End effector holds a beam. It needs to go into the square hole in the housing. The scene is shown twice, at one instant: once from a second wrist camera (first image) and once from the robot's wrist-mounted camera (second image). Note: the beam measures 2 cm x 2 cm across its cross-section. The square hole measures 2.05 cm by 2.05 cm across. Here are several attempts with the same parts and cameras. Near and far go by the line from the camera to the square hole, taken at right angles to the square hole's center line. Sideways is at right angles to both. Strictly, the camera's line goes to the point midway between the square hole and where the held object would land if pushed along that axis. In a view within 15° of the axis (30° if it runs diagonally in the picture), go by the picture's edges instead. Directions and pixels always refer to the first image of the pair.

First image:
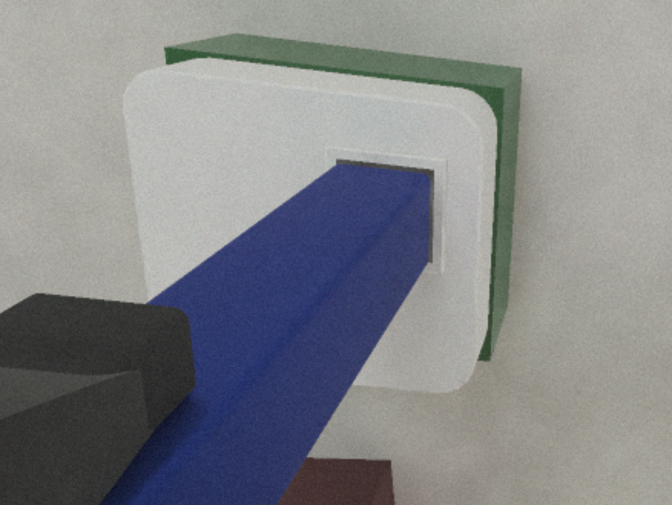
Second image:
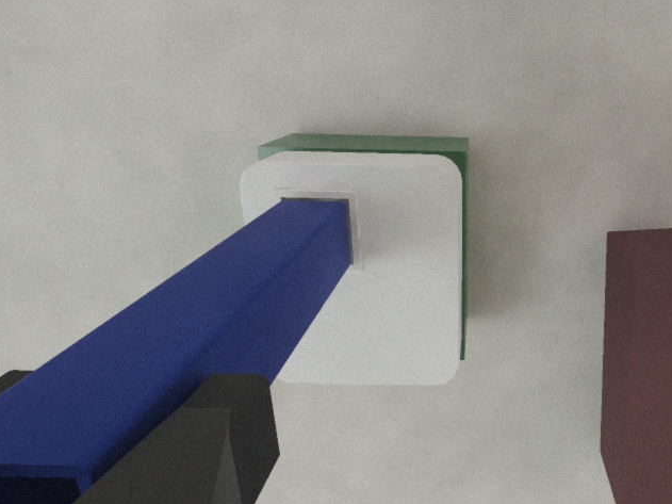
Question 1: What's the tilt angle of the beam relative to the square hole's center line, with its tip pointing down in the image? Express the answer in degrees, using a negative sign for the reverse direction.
0
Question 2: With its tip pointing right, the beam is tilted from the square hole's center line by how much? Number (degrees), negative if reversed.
0
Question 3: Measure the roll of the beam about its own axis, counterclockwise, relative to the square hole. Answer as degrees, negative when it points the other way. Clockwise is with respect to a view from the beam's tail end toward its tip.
0

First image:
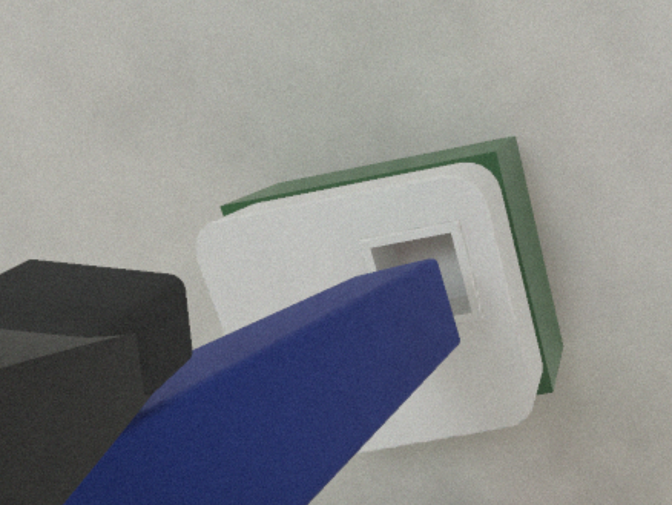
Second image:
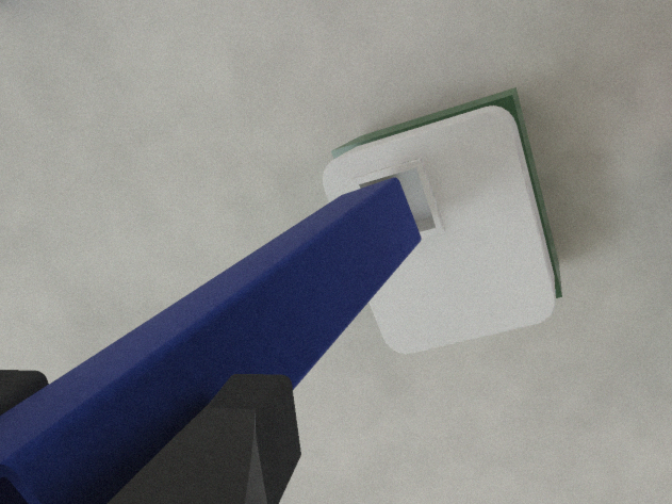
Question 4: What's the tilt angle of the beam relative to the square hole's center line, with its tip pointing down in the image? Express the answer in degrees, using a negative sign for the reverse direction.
6
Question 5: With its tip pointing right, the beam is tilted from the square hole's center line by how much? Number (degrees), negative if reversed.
1
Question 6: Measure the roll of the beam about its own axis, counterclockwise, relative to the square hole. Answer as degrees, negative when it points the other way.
2

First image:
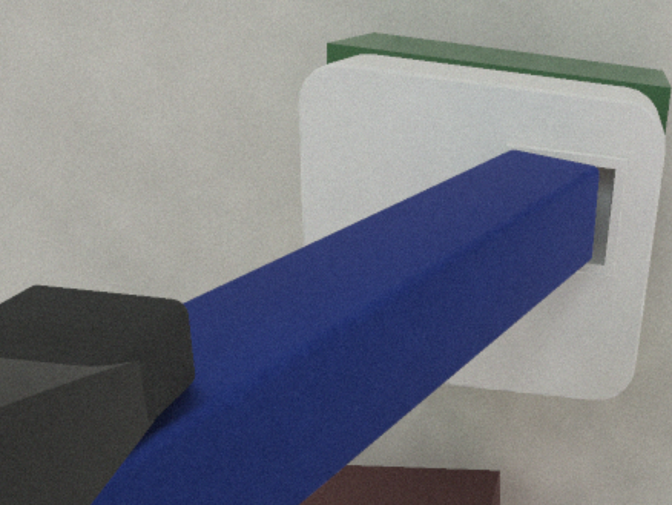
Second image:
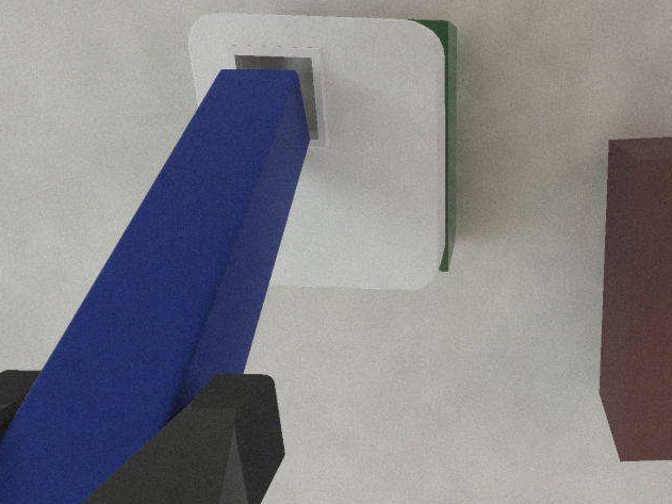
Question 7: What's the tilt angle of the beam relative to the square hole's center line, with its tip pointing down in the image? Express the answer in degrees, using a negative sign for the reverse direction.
-2
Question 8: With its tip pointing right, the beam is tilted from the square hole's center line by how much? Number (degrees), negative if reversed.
20
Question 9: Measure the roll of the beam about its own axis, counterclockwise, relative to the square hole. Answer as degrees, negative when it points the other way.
0

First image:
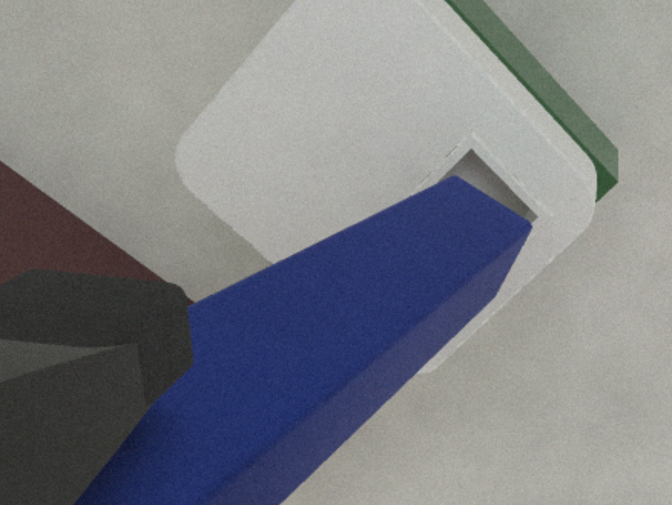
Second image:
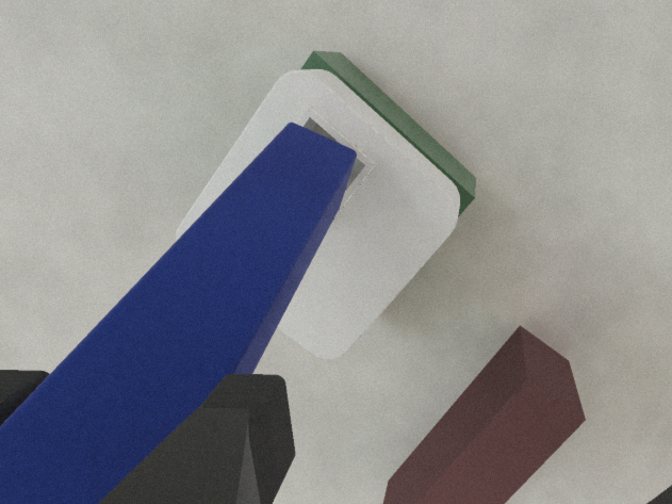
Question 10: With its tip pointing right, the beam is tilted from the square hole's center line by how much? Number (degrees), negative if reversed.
10
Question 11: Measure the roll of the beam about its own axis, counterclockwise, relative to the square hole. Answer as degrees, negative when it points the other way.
17
